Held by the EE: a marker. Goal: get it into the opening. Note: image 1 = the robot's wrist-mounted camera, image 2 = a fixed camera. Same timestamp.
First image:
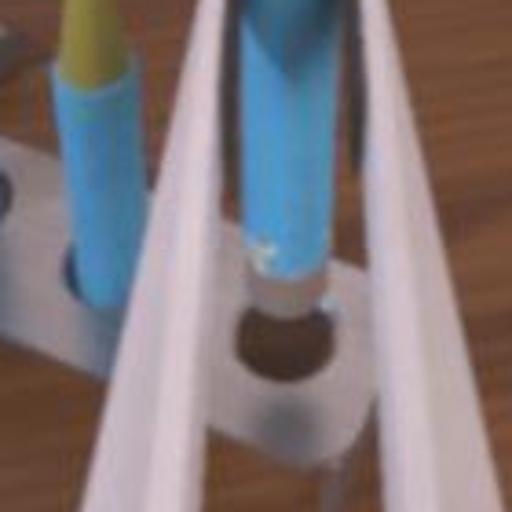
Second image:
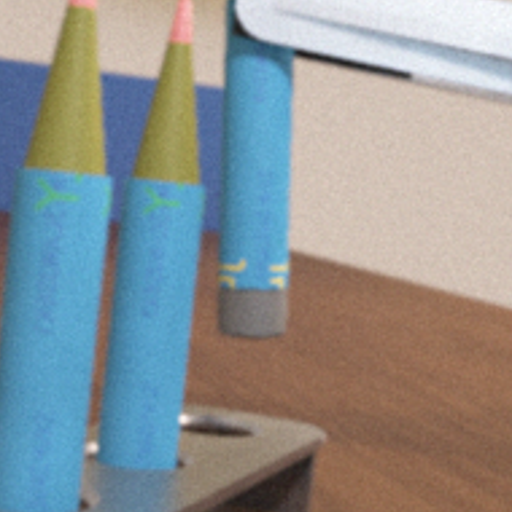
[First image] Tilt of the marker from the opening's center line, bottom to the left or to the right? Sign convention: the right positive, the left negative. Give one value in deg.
0

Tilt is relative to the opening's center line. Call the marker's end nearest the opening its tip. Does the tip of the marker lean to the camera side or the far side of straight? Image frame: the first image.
It leans to the camera side, by 4°.

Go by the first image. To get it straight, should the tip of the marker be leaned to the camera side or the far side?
Lean it 4° to the far side.

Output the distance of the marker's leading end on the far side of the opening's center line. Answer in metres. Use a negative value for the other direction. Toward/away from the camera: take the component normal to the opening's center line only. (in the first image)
-0.0064

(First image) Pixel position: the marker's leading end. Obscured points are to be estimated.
(286, 285)

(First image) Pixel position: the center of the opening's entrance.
(285, 330)

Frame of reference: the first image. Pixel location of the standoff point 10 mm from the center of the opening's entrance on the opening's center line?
(285, 297)

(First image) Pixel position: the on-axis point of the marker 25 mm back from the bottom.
(288, 182)

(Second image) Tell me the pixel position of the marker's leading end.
(251, 334)

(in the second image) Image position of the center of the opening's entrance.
(213, 425)

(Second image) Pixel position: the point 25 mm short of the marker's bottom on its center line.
(254, 226)

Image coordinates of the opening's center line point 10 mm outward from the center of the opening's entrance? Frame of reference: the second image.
(217, 382)

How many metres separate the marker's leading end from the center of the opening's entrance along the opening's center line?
0.0217 m

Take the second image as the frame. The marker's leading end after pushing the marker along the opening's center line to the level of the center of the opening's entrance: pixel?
(240, 428)

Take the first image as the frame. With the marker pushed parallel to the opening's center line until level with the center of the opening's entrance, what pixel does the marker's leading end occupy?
(285, 359)

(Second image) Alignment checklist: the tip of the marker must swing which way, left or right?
left
